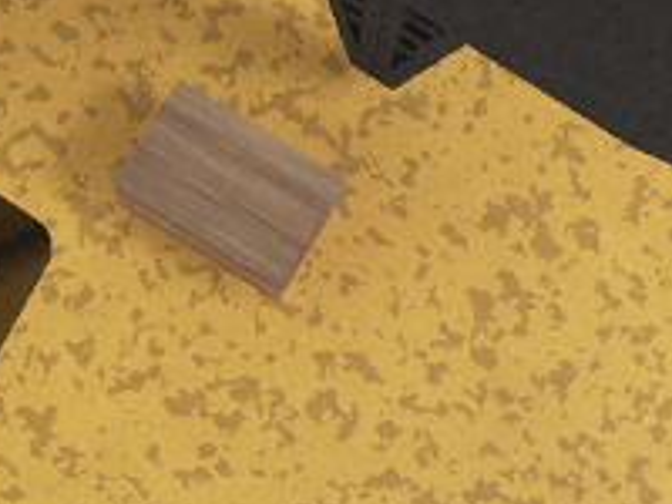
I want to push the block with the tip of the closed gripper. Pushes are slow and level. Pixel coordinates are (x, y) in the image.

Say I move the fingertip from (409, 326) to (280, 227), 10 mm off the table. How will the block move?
It slides along with almost no turn.
